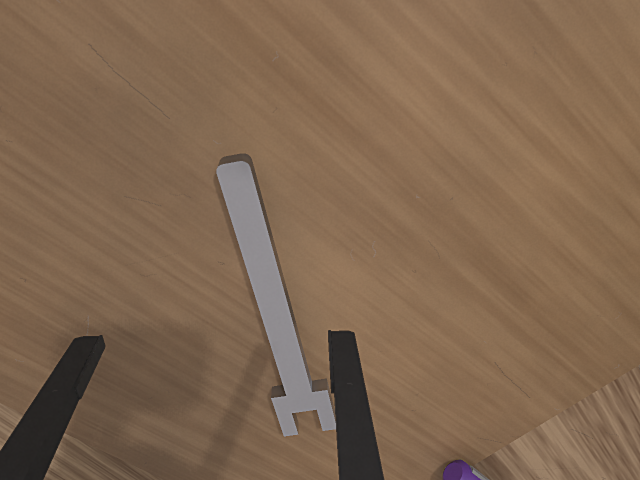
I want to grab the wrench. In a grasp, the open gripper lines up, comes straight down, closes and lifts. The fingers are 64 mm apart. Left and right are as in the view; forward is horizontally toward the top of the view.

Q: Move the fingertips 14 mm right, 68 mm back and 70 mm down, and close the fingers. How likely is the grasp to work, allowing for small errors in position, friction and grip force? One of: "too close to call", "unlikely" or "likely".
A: too close to call
